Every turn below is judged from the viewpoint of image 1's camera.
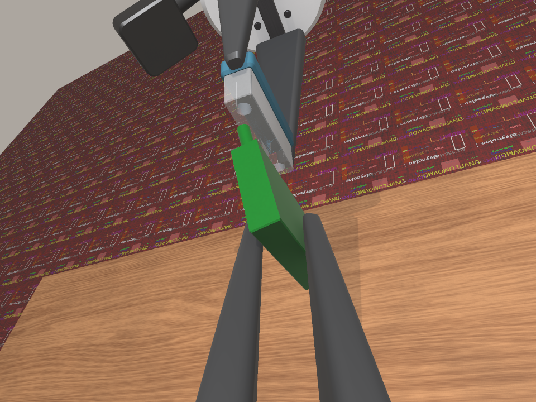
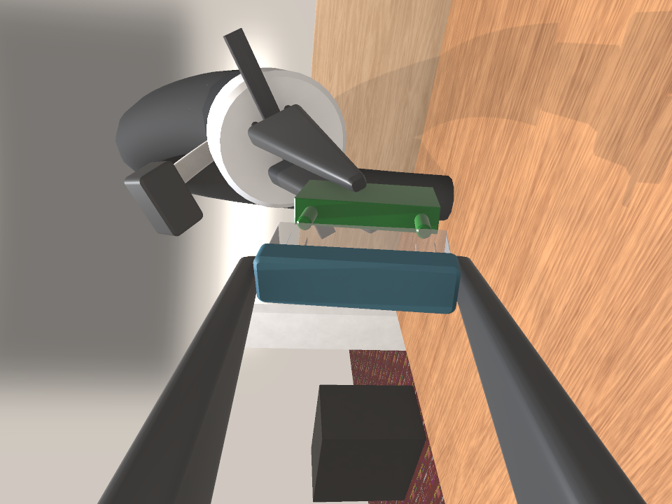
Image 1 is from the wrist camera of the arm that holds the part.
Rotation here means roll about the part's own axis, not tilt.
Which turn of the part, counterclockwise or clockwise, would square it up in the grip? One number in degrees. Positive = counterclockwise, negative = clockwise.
-23

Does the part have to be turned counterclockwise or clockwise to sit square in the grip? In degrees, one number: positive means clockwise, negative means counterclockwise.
23
